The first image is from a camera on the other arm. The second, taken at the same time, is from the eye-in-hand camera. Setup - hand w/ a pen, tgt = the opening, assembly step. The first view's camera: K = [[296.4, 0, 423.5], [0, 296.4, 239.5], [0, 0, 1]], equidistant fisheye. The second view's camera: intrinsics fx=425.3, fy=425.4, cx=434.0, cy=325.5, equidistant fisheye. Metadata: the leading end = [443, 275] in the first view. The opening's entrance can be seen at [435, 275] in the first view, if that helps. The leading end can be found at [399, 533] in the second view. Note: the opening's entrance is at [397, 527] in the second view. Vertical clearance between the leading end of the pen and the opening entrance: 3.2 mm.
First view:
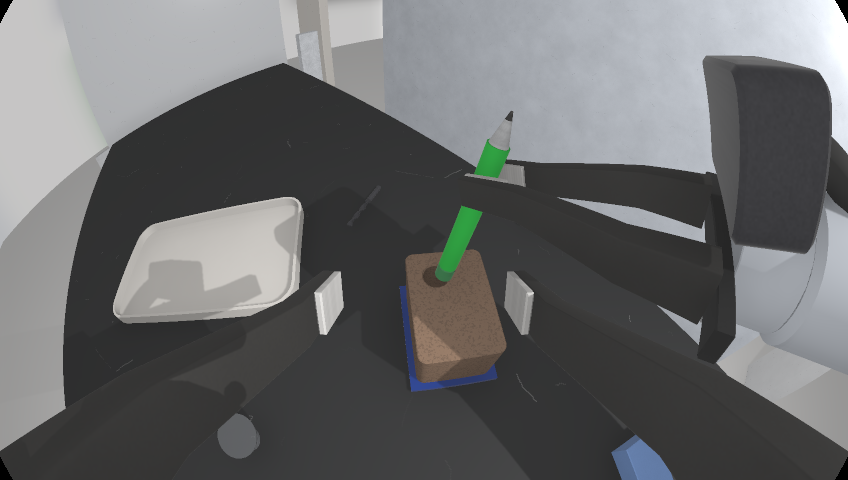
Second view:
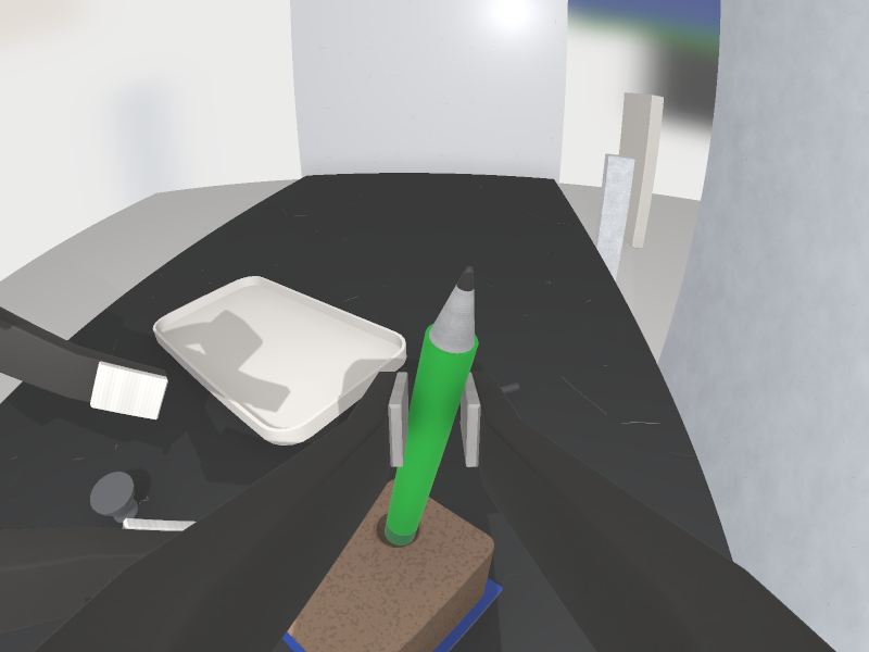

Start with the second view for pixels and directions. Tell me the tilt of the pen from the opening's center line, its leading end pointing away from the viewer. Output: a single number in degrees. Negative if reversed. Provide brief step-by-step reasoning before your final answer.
If it were straight, the pen would be seen about 31° from end-on
It's seen about 25° from end-on
Its rear end leans 31 - 25 = 6° toward the viewer, so its leading end points away from the viewer
Answer: +6
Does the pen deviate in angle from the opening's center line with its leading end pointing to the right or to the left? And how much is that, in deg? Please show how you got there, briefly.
Leading end at [399, 533]
50 mm back along its center line: [422, 447]
If it were straight, that would be at [386, 431]
The difference has a component of 33.9 px to the right
At about 4.09 px/mm, that's 33.9 / 4.09 = 8.3 mm
Its rear end leans asin(8.3 / 50) = 10° that way, so its leading end points to the left
Answer: 10° left
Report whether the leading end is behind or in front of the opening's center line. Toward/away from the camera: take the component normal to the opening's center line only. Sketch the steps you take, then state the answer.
The second view: leading end at [399, 533], opening at [397, 527]
The first view: leading end at [443, 275], opening at [435, 275]
Let g be the gap along the axis, d the offset away from the second view's camera, and s the offset to the right in the second view
s ≈ 0.4 mm
In the second view it looks -2.1 mm out along the axis: 0.52 g + 0.85 d = -2.1
In the first view it looks 4.1 mm across the axis (right is positive): -0.9 d + 0.43 s = 4.1
Solving: g = 3.1 mm, d = -4.4 mm
Answer: in front
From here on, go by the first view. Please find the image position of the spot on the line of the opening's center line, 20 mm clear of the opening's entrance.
[438, 254]
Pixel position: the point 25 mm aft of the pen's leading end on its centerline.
[456, 246]
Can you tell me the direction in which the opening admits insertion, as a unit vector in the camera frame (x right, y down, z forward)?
[-0.04, 0.65, 0.76]
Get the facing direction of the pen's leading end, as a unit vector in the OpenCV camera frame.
[-0.22, 0.69, 0.69]
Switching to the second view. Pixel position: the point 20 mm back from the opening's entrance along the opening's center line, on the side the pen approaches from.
[392, 494]
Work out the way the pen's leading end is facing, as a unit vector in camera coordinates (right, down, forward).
[-0.18, 0.79, 0.59]
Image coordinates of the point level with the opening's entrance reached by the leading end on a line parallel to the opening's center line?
[400, 537]
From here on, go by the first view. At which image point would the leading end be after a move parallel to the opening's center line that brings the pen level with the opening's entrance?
[442, 278]
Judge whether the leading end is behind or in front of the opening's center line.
in front
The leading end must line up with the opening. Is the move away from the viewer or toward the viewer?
away
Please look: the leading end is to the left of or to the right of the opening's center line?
right
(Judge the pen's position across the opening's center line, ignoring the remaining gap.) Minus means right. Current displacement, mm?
-4.1 mm
